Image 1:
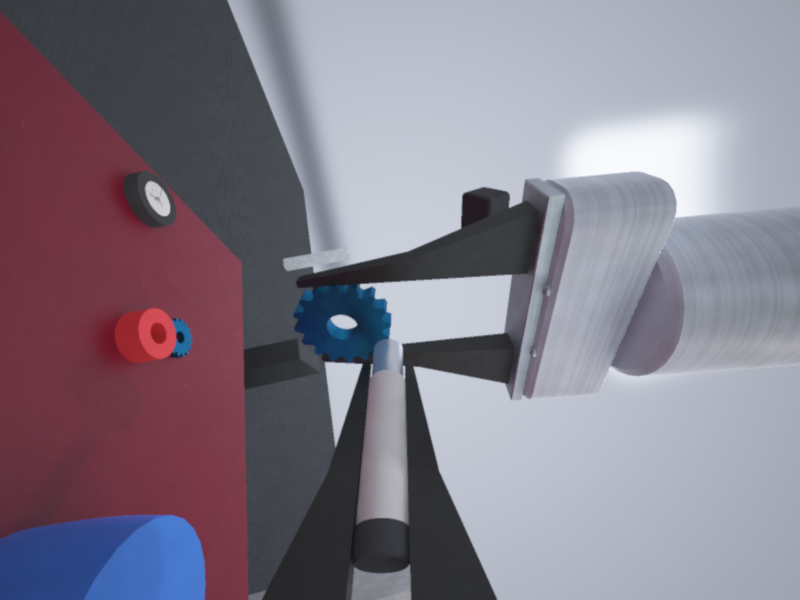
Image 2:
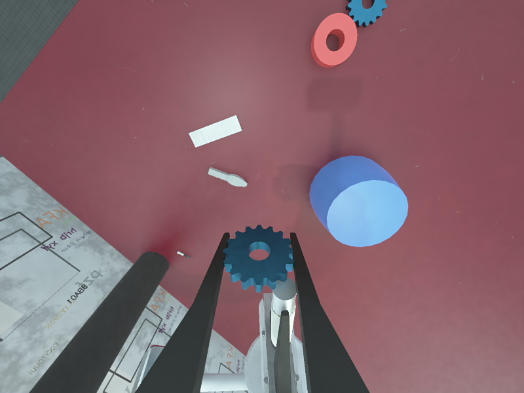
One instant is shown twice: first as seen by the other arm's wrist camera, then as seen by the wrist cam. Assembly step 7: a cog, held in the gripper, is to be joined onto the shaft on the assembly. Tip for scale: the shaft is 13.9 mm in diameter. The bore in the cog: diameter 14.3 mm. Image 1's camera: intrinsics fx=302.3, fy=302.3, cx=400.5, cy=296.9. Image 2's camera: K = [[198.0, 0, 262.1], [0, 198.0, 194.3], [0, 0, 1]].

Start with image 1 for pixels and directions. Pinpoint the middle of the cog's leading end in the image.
(342, 327)

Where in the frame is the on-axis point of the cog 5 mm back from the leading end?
(344, 320)

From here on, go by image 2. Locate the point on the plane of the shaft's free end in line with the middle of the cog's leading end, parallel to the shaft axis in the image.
(259, 258)

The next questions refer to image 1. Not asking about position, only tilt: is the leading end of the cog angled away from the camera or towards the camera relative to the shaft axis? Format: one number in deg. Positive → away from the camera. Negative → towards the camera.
-1

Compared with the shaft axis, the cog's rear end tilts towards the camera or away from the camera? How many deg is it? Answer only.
away, 1°

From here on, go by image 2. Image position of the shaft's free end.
(284, 288)

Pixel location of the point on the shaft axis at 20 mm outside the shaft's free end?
(286, 267)

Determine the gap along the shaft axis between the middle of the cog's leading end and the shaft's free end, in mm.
0.8 mm

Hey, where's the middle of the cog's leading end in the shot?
(259, 258)

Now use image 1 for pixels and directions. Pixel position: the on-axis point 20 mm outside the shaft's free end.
(389, 323)

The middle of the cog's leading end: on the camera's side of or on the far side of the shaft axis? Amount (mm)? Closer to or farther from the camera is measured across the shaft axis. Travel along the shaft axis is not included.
camera's side, 9.9 mm

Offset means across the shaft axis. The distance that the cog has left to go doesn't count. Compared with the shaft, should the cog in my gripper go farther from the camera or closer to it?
It should go farther from the camera.

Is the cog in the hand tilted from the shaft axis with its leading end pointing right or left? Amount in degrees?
left, 1°

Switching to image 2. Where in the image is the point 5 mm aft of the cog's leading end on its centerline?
(258, 253)

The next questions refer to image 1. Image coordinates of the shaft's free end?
(388, 349)

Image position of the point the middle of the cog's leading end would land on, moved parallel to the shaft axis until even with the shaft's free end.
(342, 328)
